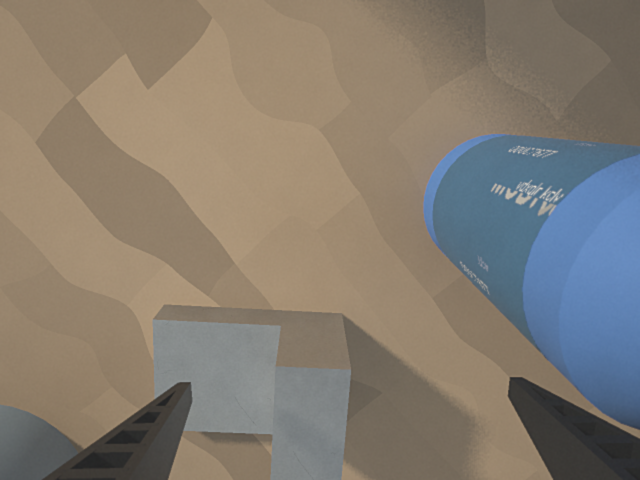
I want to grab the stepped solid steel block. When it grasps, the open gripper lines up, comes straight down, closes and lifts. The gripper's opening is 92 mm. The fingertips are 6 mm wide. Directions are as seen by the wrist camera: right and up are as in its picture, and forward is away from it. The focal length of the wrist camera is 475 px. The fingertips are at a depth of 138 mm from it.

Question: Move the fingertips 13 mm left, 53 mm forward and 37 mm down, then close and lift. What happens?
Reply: It's held firmly, and lifts cleanly.
